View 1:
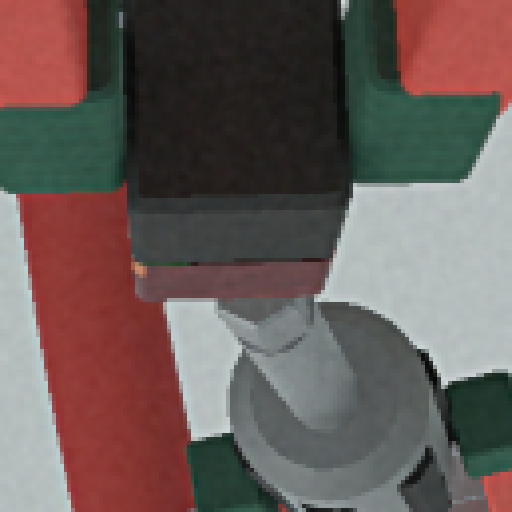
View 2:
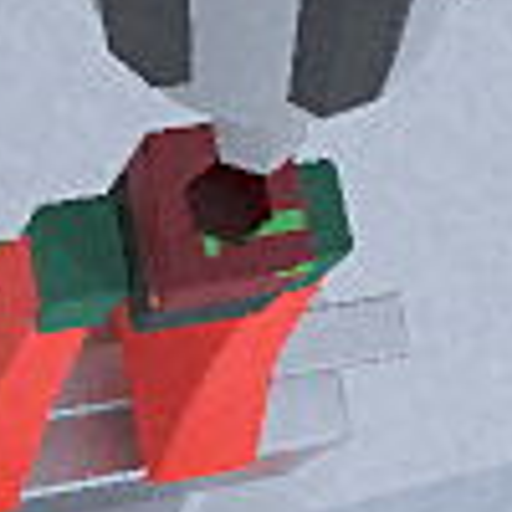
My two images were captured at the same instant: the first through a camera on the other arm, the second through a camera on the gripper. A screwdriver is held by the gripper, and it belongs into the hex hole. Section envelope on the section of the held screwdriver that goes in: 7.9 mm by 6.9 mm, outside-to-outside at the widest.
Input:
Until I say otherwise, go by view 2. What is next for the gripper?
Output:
Swing the screwdriver's rear end 10° right and 2° toward the top of the picture, pivoting on its tip. Shift the screwdriver 3.0 mm right. Then push it straight in.
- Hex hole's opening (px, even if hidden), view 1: (227, 199)
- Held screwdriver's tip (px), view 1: (254, 286)
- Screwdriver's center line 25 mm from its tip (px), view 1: (292, 344)
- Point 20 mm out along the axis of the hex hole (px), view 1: (221, 267)
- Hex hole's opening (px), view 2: (229, 200)
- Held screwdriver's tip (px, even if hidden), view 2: (257, 129)
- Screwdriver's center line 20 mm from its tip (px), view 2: (261, 73)
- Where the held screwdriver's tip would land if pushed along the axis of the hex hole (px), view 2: (196, 202)
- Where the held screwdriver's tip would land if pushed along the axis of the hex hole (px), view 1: (268, 195)

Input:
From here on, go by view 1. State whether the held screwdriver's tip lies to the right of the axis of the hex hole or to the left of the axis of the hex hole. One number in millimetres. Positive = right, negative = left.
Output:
2.9
